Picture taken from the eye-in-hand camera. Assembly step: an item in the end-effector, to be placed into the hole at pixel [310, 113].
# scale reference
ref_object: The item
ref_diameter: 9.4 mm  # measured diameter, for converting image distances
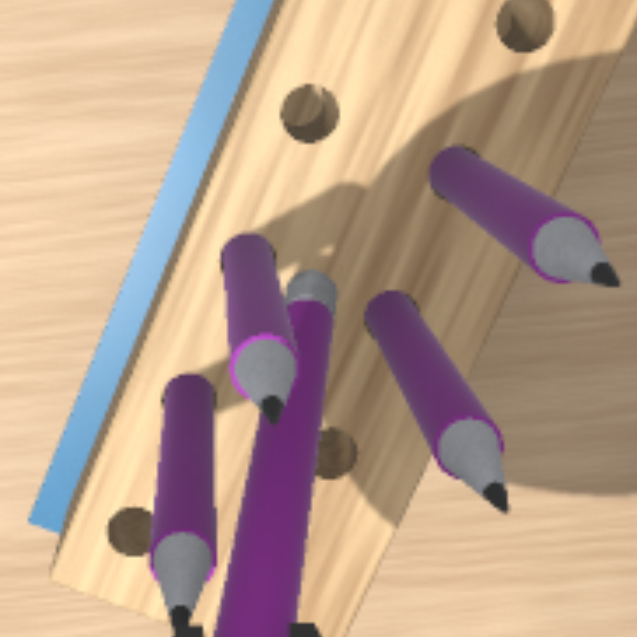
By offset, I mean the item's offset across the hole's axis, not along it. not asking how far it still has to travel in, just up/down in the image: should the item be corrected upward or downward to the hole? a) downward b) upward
b
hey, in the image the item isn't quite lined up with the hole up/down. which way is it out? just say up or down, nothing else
down
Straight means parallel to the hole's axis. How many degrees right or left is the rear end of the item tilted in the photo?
9° left.
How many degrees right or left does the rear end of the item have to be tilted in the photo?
9° right.
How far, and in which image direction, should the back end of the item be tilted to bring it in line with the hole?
9° to the right
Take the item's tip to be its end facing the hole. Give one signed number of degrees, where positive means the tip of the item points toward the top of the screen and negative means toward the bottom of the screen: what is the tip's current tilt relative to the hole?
14
